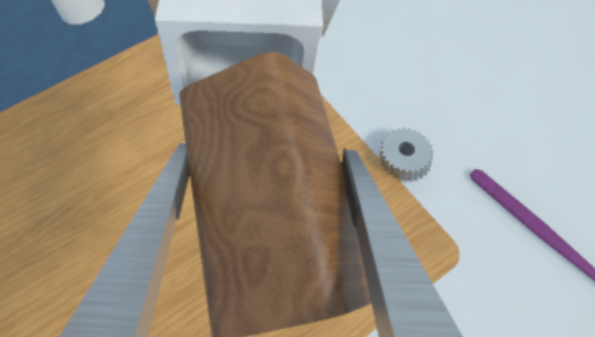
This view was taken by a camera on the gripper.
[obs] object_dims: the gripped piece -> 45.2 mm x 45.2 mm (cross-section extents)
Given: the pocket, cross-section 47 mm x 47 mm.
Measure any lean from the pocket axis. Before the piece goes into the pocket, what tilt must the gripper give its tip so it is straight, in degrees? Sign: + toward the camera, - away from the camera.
-9°

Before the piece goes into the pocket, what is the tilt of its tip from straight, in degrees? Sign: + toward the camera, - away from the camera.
+9°

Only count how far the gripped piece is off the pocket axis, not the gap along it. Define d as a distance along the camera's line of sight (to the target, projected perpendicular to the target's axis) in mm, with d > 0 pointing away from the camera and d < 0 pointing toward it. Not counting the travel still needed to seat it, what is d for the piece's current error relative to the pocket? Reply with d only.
-3

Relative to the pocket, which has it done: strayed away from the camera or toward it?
toward

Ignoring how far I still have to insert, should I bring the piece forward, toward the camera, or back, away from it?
I should bring it back.

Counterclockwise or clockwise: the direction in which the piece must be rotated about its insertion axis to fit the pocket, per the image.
clockwise

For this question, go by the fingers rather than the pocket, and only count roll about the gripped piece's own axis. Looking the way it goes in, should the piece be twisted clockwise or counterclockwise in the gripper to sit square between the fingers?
It should be twisted clockwise in the gripper.

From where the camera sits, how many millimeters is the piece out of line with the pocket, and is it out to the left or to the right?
5 mm, to the right

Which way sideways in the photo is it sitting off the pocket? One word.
right

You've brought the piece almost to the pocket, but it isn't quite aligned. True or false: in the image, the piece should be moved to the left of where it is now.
True

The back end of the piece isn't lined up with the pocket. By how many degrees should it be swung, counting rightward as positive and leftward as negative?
-14°

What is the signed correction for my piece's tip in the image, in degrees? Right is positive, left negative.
14°
